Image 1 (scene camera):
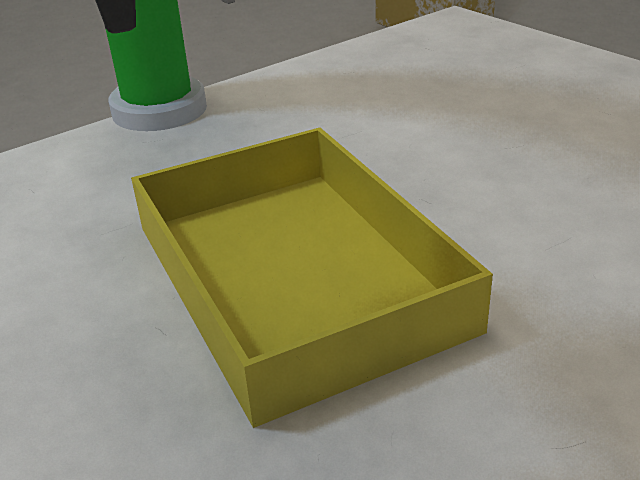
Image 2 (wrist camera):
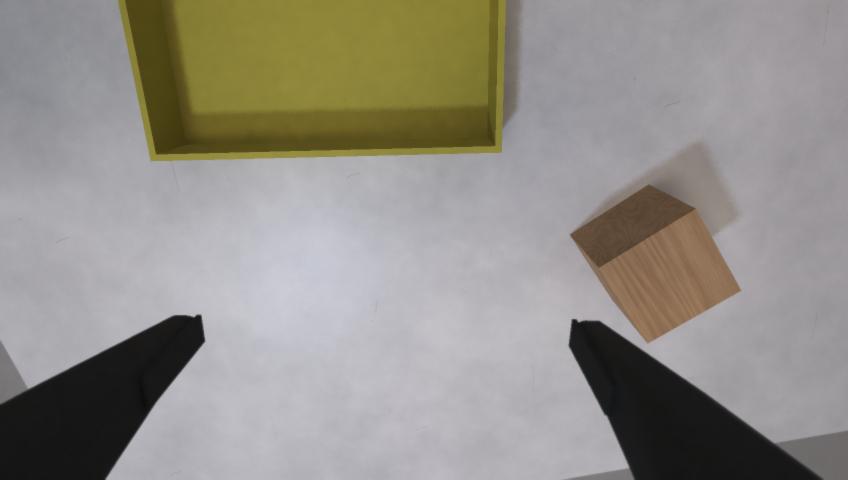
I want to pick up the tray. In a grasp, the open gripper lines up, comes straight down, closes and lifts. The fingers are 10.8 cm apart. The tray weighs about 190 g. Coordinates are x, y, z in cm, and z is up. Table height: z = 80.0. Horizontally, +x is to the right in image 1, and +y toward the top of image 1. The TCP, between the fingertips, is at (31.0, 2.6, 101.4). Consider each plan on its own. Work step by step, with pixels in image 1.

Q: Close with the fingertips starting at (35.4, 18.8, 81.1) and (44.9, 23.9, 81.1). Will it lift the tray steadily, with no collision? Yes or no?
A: Open fingertips: (268, 202) and (393, 163)
Their height above the table: 1.1 cm
Way in: clear.
The fingers overlap it by 3.3 cm from their tips.
Width at the pads: 0.3 cm
Once gripped, the pads press on it head-on.
Weight: about 190 g
Center of mass: (294, 259), 10.6 cm horizontally from the middle of where it's gripped
The pads can hold that.
Answer: Yes

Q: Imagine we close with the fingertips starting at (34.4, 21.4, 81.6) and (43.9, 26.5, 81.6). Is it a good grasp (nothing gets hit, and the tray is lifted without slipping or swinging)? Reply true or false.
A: Open fingertips: (256, 178) and (378, 142)
Their height above the table: 1.6 cm
Way in: a finger hits the tray at (249, 146).
Answer: false

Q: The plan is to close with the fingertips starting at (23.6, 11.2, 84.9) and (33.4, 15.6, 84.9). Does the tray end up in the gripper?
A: Open fingertips: (66, 222) and (230, 180)
Their height above the table: 4.9 cm
Way in: clear.
Between the pads: nothing. They close 0.5 cm short of it.
Answer: No
